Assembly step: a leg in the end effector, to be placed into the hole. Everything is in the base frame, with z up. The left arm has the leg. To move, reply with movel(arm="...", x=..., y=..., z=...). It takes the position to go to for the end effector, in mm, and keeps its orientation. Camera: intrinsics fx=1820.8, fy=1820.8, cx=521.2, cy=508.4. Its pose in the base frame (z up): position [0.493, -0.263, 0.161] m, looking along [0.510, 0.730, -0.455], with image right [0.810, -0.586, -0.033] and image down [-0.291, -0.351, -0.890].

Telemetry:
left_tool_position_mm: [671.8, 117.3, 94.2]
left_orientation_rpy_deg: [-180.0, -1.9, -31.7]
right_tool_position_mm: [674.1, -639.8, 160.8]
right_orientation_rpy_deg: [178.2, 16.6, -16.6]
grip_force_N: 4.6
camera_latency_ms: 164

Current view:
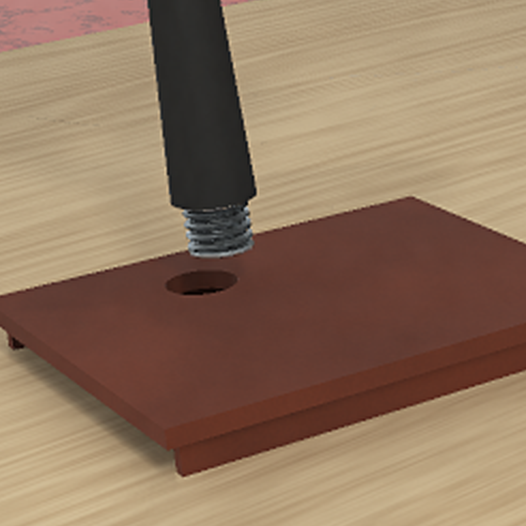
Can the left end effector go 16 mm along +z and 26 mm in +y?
movel(arm="left", x=671.8, y=143.3, z=110.2)

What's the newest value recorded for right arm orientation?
[178.2, 16.6, -16.6]
